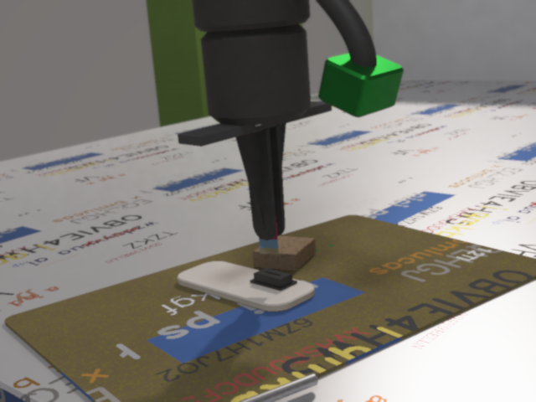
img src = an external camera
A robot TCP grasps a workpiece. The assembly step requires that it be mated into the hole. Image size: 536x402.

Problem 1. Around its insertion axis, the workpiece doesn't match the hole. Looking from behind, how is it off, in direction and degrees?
Counter-clockwise by 29°
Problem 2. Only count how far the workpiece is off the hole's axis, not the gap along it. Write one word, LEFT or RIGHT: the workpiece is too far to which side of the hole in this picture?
LEFT
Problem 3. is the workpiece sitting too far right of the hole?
no
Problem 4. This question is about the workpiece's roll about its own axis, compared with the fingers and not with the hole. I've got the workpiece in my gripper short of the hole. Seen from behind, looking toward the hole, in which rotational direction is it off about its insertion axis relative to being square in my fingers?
Counter-clockwise
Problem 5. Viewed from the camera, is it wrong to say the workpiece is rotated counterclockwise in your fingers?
No
